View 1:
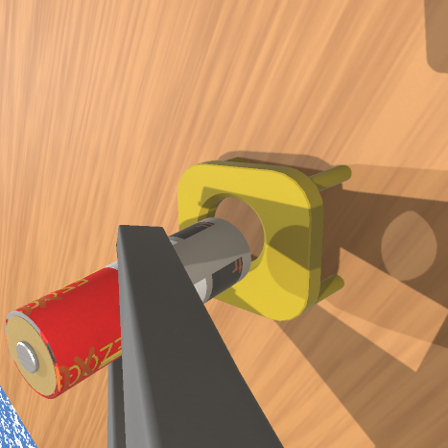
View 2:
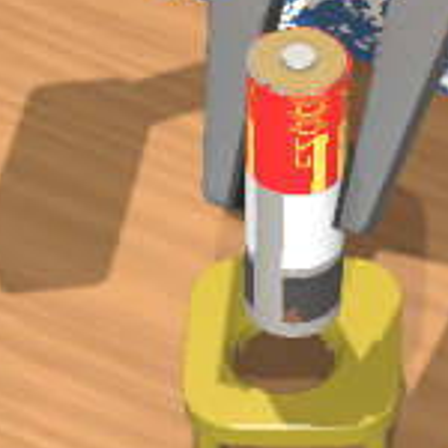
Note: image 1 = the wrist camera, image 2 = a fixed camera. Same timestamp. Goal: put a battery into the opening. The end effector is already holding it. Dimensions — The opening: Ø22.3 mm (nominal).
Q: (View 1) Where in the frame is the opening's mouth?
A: (229, 233)
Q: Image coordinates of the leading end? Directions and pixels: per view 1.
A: (220, 250)
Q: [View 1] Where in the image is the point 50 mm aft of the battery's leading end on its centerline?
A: (96, 318)
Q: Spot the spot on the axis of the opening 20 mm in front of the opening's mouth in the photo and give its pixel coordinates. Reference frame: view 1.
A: (185, 251)
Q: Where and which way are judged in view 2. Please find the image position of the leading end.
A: (292, 302)
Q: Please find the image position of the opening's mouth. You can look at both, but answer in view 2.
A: (284, 347)
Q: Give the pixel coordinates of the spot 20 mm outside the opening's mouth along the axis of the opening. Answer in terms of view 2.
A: (282, 287)
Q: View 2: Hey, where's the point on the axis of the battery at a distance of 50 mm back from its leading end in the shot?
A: (297, 132)
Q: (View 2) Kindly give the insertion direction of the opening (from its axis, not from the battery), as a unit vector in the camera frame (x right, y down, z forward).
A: [-0.05, 0.69, 0.72]
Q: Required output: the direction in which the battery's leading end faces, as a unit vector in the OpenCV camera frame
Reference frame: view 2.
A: [-0.08, 0.73, 0.67]
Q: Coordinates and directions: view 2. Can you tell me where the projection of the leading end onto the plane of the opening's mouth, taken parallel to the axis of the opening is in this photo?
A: (293, 332)
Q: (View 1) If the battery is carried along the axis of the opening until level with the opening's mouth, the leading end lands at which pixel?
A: (241, 241)
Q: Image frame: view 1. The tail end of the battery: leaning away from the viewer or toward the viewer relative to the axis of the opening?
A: toward
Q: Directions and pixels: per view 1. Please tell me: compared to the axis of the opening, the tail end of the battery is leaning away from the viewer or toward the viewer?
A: toward
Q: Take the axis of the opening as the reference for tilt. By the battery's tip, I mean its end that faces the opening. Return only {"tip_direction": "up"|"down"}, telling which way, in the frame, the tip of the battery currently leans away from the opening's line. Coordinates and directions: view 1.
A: {"tip_direction": "up"}
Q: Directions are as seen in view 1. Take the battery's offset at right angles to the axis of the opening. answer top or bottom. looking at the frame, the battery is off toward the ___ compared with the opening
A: bottom
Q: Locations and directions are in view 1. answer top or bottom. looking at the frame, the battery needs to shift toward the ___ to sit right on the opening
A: top
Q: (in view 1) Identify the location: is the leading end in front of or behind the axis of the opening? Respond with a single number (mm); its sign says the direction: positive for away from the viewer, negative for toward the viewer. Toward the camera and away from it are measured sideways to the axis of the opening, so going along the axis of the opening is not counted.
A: -2.8
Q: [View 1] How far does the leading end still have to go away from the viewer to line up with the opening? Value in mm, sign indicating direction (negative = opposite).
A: 2.8
